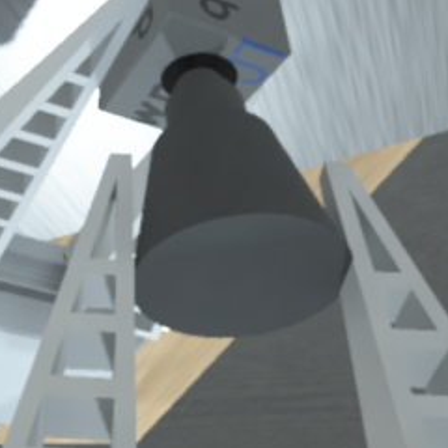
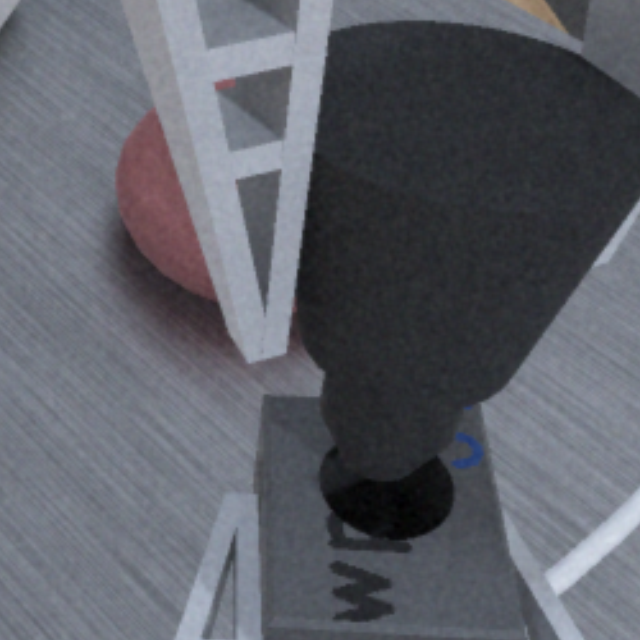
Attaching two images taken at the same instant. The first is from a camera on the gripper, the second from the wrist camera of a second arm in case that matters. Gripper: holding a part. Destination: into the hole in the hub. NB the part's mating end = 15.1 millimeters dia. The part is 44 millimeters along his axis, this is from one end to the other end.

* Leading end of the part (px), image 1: (198, 84)
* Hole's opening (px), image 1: (199, 78)
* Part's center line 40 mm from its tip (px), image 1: (236, 258)
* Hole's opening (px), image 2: (386, 483)
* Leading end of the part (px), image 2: (378, 453)
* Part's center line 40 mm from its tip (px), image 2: (454, 144)
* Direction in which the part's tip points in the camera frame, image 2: [-0.03, 0.77, 0.64]
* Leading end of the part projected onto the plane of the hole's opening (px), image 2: (373, 470)
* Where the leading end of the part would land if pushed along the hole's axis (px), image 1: (197, 71)

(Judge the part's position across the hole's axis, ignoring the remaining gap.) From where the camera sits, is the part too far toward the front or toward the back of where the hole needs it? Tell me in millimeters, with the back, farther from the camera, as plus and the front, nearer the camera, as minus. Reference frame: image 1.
-2.2 mm

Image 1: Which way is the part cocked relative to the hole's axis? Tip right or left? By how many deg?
Left, 5 degrees

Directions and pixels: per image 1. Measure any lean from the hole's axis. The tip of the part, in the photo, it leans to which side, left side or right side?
left

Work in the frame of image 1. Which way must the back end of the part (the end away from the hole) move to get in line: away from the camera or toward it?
Away from the camera
